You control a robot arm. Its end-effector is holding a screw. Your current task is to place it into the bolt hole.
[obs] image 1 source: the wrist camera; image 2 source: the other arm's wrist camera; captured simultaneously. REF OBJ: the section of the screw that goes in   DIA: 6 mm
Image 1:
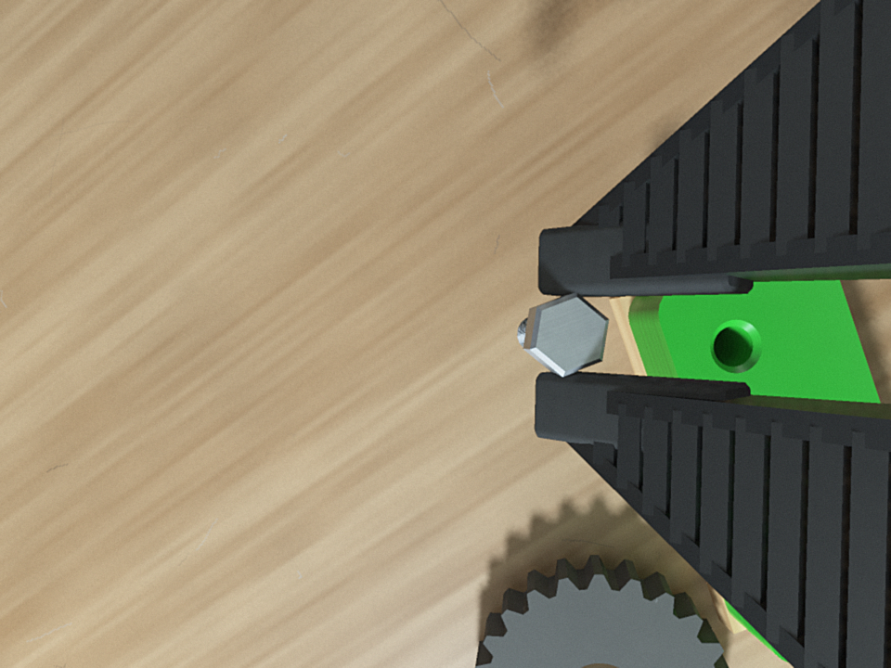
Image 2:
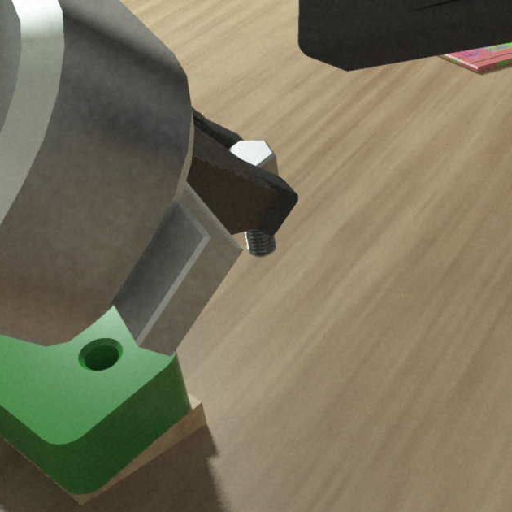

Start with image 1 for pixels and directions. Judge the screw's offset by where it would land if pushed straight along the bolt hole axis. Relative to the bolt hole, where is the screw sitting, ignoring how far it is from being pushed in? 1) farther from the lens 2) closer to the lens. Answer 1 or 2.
2
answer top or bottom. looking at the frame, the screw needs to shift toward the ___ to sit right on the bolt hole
bottom
